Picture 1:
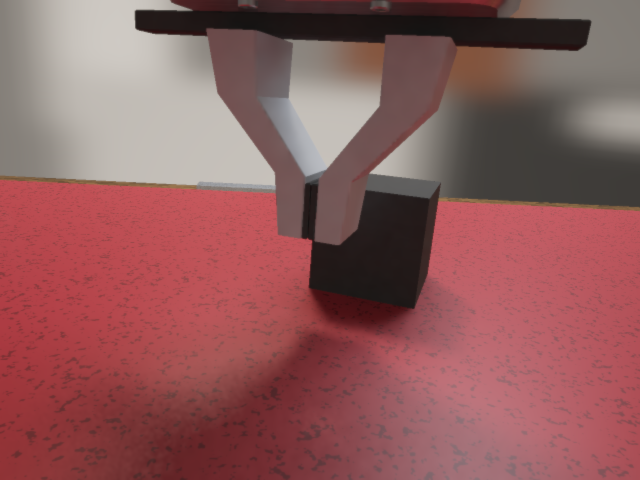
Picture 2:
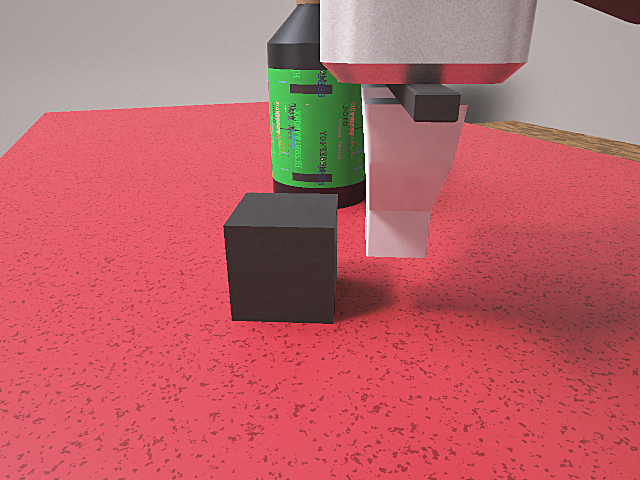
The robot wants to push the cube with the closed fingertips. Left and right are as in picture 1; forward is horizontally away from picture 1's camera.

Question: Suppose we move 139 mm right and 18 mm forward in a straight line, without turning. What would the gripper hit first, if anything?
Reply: The cube
